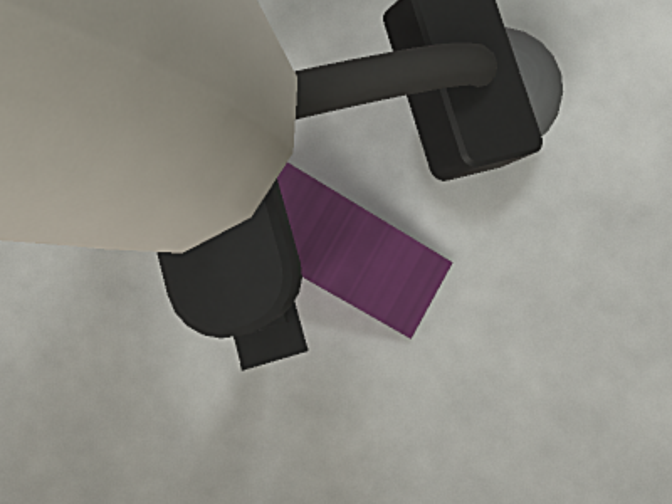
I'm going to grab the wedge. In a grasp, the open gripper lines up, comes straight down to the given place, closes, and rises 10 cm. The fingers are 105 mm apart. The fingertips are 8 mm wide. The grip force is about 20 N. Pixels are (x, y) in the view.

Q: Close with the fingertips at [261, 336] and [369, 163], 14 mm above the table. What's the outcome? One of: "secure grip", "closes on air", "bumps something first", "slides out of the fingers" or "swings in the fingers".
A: secure grip
